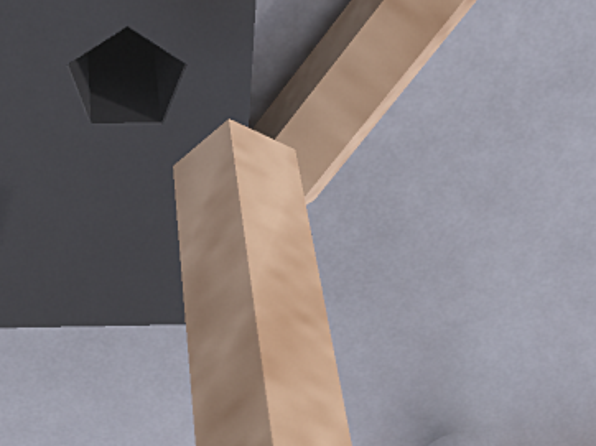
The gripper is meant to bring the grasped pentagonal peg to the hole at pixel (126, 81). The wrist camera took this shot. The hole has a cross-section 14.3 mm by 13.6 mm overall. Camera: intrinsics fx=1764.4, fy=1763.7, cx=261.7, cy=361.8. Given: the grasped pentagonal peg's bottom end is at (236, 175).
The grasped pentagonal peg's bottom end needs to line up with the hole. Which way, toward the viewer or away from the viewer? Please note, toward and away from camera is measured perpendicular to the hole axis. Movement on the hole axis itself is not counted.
Toward
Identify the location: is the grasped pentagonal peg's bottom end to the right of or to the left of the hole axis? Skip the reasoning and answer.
Right
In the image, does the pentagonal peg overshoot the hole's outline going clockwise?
No.
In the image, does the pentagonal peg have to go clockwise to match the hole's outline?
Yes.
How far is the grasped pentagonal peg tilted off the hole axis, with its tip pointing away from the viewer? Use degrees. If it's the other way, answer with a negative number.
3
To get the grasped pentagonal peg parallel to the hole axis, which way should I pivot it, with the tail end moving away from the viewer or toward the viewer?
Away
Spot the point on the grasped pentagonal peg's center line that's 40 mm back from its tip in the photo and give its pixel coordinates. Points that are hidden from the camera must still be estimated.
(265, 387)
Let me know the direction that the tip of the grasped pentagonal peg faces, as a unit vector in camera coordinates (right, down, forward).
[-0.08, -0.60, 0.80]
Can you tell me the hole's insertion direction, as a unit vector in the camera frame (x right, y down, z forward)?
[-0.10, -0.64, 0.76]
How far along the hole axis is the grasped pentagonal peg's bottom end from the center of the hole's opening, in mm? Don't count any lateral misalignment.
21.8 mm
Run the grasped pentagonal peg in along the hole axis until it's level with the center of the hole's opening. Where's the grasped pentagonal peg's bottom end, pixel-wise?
(220, 77)
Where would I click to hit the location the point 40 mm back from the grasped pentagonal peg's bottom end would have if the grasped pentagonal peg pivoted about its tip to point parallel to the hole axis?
(273, 403)
